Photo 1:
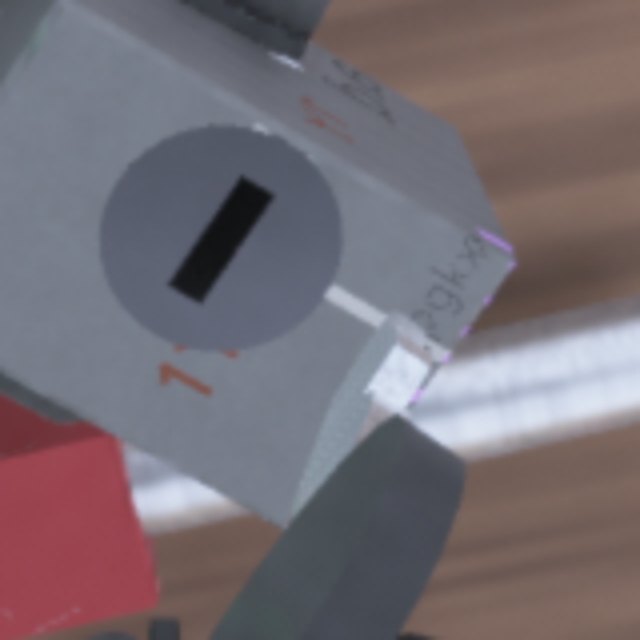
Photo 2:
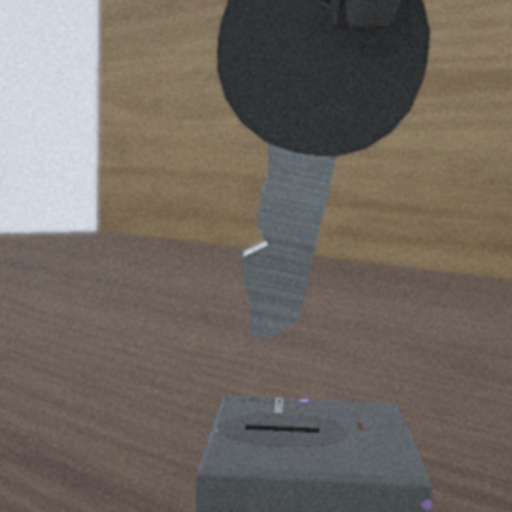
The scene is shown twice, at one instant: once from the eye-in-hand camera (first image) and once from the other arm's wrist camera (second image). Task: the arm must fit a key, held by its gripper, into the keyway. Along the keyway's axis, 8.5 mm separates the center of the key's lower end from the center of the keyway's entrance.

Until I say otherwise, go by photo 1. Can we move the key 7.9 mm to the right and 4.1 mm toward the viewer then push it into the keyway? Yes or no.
No. That move goes the wrong way. Swing the key's tail end 15 deg to the right, pivoting on its tip. Move the key 7.9 mm to the left and 4.1 mm toward the viewer. Then push it straight in.
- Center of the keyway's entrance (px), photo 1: (221, 240)
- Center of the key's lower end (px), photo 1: (397, 335)
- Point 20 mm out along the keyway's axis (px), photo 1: (247, 393)
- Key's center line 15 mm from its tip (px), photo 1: (350, 468)
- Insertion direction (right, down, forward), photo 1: [-0.01, -0.29, 0.96]
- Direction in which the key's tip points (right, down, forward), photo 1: [0.25, -0.32, 0.91]
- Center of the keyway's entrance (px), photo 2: (282, 429)
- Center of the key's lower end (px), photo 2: (260, 332)
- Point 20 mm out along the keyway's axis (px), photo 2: (290, 233)
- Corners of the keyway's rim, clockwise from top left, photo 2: (245, 424), (319, 428), (320, 433), (244, 430)
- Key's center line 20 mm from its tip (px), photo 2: (299, 155)
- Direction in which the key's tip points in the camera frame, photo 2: [-0.19, 0.92, 0.36]
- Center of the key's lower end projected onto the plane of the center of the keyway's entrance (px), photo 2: (257, 408)
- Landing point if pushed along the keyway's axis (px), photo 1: (378, 273)
